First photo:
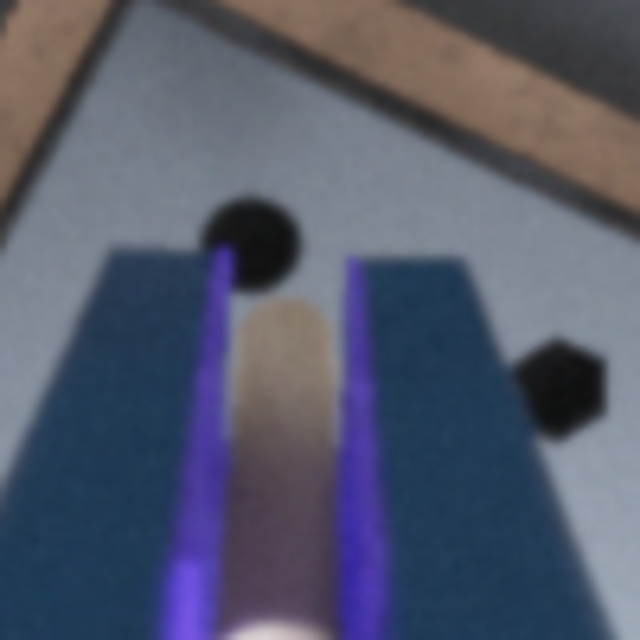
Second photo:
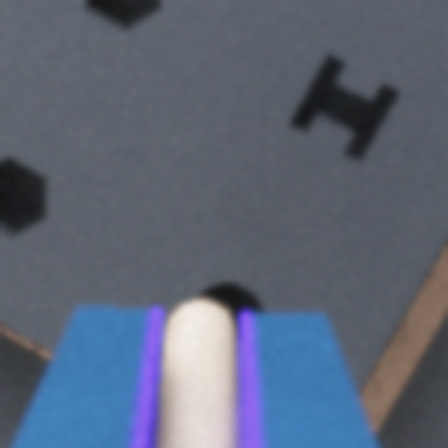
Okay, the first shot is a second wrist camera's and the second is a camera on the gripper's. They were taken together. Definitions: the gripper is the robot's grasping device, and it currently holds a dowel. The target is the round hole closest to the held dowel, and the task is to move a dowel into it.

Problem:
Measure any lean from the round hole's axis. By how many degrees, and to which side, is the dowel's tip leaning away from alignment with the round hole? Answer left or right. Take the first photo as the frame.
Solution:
5 degrees, right

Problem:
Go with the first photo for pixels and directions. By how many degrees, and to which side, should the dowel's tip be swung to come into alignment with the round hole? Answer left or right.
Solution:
5 degrees, left

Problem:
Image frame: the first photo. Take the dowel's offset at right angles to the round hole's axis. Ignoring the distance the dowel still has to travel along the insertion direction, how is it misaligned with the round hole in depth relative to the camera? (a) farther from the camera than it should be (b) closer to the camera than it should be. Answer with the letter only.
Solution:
a
